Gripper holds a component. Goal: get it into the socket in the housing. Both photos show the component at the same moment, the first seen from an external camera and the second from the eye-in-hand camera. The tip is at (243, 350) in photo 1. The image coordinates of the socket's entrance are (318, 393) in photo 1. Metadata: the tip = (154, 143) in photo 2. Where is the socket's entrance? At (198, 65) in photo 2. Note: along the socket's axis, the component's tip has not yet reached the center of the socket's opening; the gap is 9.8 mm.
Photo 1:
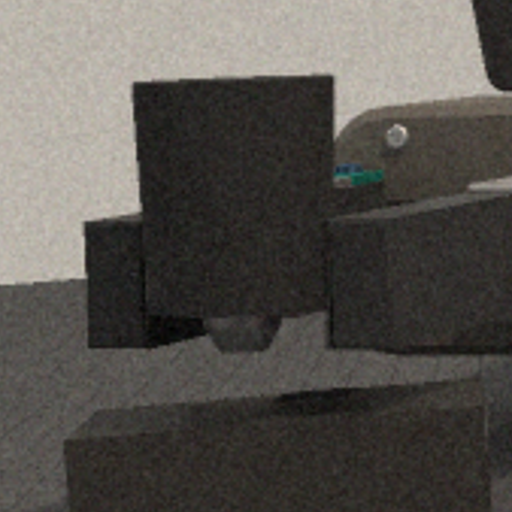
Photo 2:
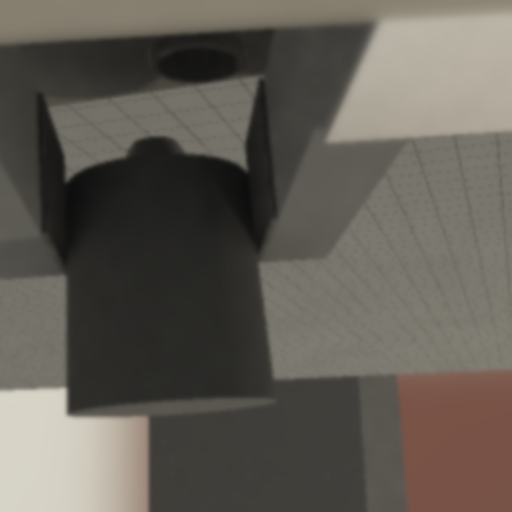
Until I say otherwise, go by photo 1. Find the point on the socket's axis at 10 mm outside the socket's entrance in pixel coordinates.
(314, 338)

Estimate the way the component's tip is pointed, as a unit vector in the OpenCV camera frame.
[0.04, 1.00, 0.04]

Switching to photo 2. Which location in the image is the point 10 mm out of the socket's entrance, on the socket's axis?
(199, 118)

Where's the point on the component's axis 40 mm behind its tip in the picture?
(168, 359)

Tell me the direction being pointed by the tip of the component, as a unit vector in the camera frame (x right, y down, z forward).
[-0.07, -0.96, 0.28]

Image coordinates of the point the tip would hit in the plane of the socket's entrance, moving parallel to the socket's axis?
(154, 95)

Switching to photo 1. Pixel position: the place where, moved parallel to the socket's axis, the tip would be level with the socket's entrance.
(248, 405)

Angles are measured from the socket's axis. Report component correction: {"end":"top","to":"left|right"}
{"end":"top","to":"left"}

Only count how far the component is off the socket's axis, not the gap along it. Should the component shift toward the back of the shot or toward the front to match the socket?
Toward the back

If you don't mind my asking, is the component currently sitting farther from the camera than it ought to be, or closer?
closer
